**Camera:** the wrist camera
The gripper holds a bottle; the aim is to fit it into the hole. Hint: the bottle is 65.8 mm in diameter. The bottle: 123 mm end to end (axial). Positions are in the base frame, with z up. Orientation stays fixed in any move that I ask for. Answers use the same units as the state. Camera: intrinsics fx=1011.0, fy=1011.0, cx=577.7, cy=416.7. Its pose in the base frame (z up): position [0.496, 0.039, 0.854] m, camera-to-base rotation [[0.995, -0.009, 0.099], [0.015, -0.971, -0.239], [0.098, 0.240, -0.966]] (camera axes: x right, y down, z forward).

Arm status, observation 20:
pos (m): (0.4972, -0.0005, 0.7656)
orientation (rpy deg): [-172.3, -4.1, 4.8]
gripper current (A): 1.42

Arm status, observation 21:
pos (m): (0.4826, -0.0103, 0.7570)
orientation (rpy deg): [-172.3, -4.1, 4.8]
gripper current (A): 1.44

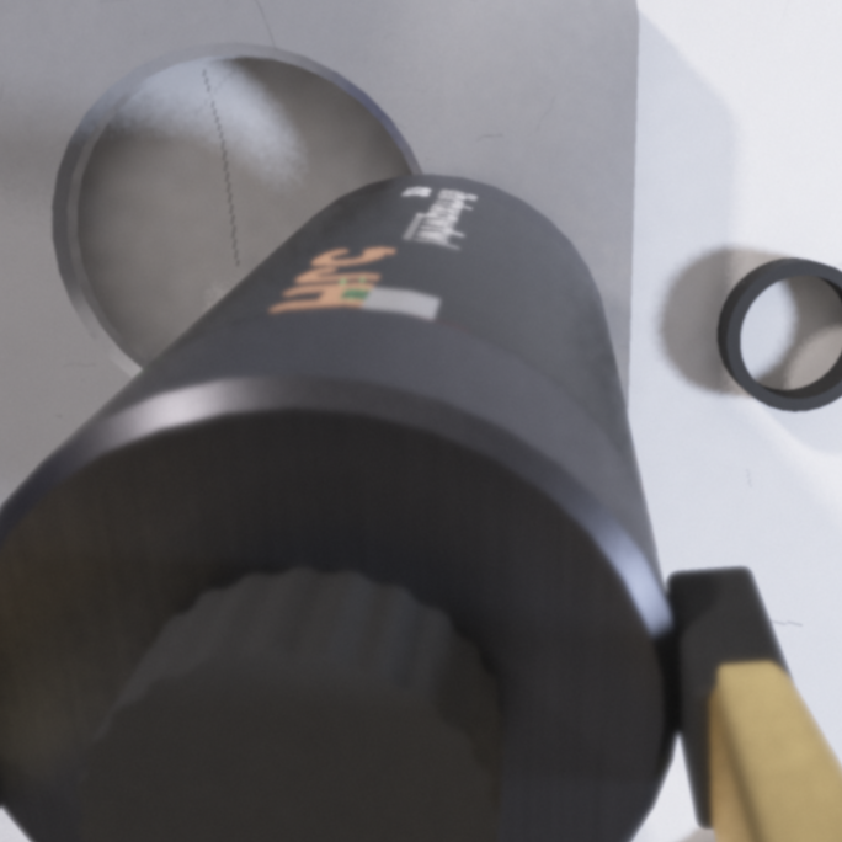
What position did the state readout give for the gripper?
(0.4826, -0.0103, 0.7570)
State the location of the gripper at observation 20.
(0.4972, -0.0005, 0.7656)
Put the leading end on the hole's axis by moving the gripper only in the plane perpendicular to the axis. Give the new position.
(0.4466, 0.0089, 0.7570)
